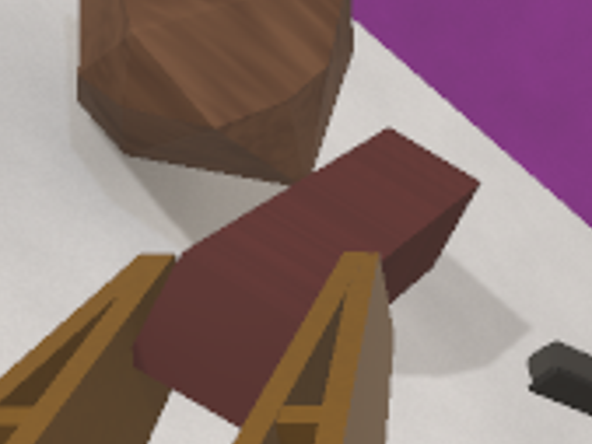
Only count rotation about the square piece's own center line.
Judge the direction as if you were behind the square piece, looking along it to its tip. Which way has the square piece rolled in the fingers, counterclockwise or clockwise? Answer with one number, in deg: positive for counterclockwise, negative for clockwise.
-32

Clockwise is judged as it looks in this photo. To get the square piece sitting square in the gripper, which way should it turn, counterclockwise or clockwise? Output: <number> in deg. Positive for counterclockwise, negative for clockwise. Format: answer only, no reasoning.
32
